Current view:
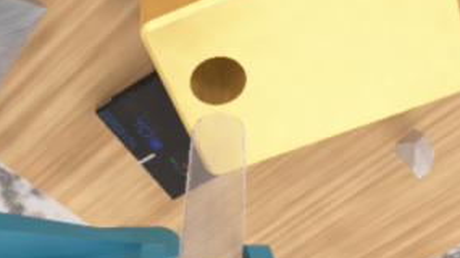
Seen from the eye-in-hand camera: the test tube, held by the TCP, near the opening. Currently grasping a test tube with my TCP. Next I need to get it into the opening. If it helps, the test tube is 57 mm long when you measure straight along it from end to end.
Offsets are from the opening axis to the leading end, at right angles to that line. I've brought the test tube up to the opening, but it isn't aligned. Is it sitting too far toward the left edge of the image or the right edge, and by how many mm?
The left edge, 2 mm
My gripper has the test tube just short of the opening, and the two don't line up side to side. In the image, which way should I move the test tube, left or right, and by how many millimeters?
Right, 2 mm
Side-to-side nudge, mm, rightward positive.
2 mm
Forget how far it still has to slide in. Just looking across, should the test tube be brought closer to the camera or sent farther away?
farther away
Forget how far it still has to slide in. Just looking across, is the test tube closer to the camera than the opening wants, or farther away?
closer
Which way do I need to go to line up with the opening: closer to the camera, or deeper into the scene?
Deeper into the scene.
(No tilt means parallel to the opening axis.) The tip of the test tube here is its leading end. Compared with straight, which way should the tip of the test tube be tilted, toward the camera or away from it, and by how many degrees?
Toward the camera, 2°
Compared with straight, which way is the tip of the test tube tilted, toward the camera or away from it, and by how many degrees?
Away from the camera, 2°
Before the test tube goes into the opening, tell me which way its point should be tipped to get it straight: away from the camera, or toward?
Toward
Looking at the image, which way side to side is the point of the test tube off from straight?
Right
